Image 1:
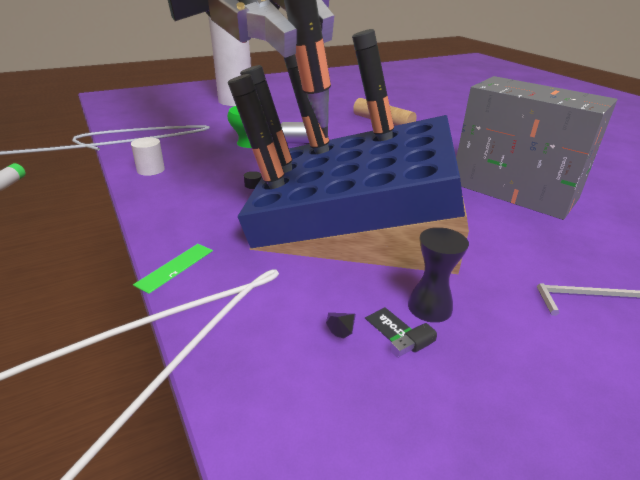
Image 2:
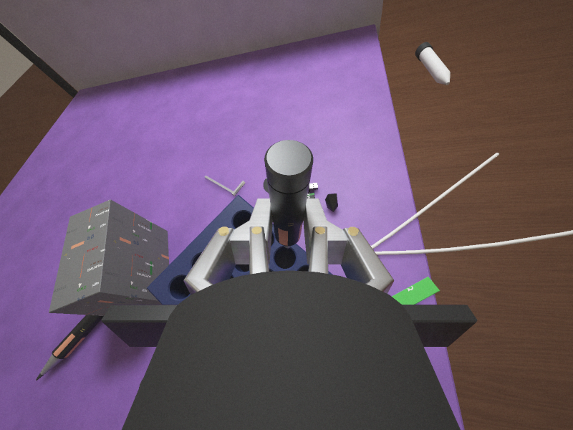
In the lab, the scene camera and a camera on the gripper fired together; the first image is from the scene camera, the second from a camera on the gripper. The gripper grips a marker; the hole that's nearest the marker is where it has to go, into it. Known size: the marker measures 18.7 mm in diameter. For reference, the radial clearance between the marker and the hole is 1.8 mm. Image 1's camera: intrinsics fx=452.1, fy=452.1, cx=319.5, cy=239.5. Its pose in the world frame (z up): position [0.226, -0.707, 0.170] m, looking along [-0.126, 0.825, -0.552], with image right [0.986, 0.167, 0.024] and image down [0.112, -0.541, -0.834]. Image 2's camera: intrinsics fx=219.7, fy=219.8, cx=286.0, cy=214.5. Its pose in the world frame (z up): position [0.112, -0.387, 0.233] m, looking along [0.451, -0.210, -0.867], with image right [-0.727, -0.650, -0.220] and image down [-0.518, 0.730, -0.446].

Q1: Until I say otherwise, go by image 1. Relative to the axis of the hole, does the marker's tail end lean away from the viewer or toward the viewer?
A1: Toward
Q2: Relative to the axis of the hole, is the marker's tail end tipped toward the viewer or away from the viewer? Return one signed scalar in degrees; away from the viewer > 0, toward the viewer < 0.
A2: -8
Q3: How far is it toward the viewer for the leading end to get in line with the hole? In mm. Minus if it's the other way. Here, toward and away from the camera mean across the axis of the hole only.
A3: -5
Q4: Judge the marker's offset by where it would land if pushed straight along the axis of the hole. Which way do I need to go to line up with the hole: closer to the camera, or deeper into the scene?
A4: Deeper into the scene.
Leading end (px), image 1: (326, 137)
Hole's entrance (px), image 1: (339, 185)
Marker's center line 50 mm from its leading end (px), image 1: (312, 65)
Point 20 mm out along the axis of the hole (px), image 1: (332, 161)
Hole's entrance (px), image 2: (285, 257)
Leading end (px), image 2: (287, 247)
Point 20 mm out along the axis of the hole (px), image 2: (285, 255)
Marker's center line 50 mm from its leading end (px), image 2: (287, 226)
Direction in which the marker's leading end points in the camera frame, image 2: [0.00, 0.42, 0.91]
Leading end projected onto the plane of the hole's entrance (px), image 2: (287, 252)
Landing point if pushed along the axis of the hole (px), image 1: (340, 188)
